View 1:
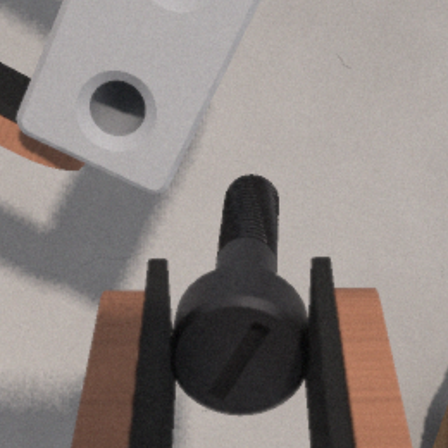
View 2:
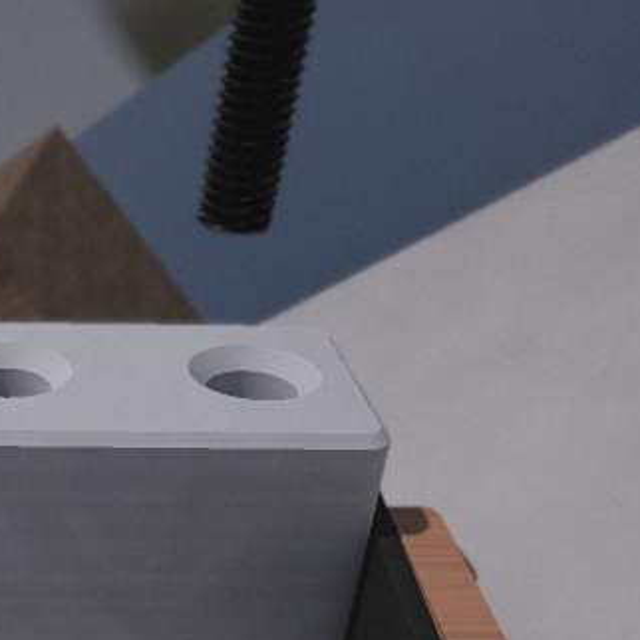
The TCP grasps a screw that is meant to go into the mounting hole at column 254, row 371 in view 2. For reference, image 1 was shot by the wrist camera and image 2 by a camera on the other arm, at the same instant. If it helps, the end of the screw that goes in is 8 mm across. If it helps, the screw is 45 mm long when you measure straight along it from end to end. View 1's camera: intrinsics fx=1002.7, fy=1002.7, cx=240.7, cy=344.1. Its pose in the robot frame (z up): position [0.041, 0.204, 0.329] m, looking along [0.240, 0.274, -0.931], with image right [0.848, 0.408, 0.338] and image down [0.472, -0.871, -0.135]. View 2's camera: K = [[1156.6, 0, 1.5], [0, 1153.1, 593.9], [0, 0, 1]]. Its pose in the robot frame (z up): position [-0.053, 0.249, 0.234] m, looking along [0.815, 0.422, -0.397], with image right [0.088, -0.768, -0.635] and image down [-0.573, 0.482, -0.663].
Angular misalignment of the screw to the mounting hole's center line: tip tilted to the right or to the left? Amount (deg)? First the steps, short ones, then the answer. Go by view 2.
Tip at (232, 224)
20 mm back along its center line: (275, 8)
If it were straight, that would be at (260, 7)
The difference has a component of 15.2 px to the right
At about 11.02 px/mm, that's 15.2 / 11.02 = 1.4 mm
Its rear end leans asin(1.4 / 20) = 4° that way, so its tip points to the left
Final answer: 4° left
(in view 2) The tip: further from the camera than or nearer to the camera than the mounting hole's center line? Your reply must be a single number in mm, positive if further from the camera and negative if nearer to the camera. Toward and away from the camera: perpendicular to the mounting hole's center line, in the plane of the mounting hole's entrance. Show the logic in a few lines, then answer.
View 2: tip at (232, 224), mounting hole at (254, 371)
View 1: tip at (251, 198), mounting hole at (116, 111)
Let g be the gap along the axis, d the offset away from view 2's camera, and s the offset to the right in view 2
s ≈ -3.9 mm
In view 2 it looks 14.5 mm out along the axis: 0.92 g + 0.4 d + 0.01 s = 14.5
In view 1 it looks 22.7 mm across the axis (right is positive): 0.98 d - 0.21 s = 22.7
Solving: g = 6.1 mm, d = 22.3 mm
Final answer: +22.3
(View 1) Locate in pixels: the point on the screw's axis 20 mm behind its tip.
(246, 259)
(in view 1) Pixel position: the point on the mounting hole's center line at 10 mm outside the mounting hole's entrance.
(107, 130)
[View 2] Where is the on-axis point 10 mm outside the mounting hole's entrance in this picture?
(270, 261)
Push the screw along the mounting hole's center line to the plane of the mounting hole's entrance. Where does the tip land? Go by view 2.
(224, 282)
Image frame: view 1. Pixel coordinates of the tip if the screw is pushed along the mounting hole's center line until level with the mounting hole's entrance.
(251, 185)
